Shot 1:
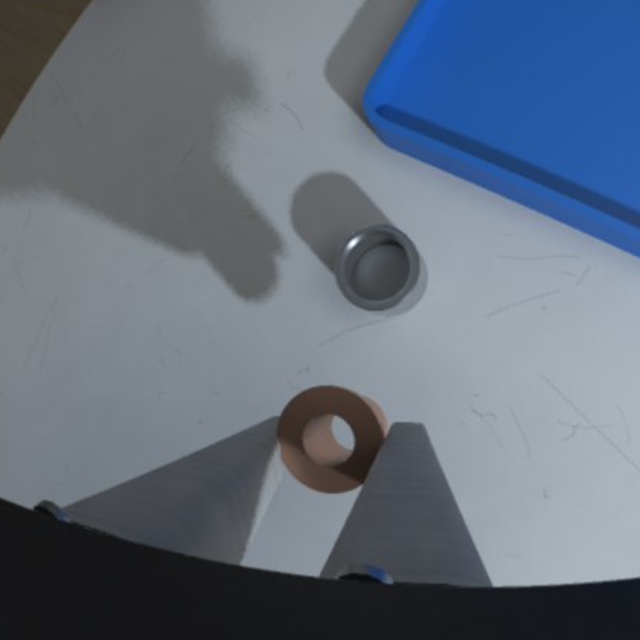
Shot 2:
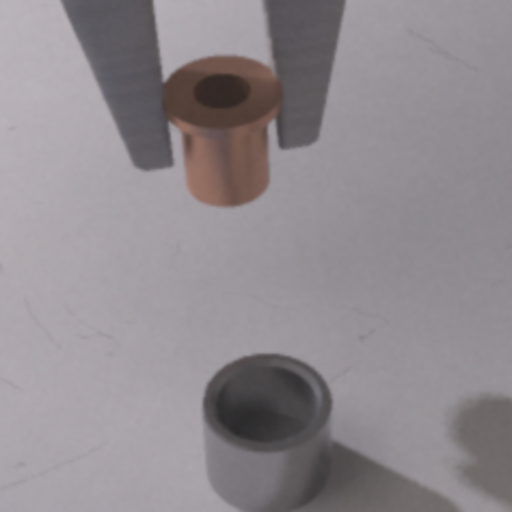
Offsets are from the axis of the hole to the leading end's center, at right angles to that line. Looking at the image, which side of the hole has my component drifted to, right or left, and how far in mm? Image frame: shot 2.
Left, 4.8 mm
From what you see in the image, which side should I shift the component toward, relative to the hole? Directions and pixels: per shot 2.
The right
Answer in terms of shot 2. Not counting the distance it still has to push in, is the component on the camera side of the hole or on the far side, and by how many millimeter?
On the far side, 35.8 mm.
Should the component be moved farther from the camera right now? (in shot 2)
No
